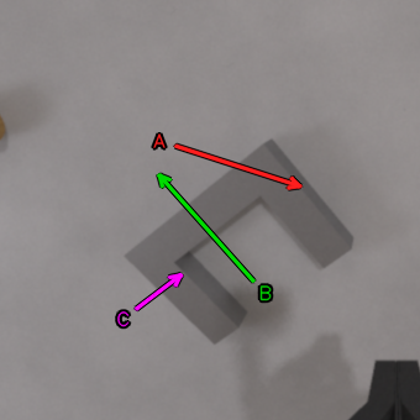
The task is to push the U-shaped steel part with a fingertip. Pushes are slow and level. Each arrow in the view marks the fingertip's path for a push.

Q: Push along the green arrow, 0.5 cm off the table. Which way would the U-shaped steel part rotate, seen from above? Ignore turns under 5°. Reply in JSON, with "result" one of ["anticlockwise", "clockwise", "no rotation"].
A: {"result": "clockwise"}
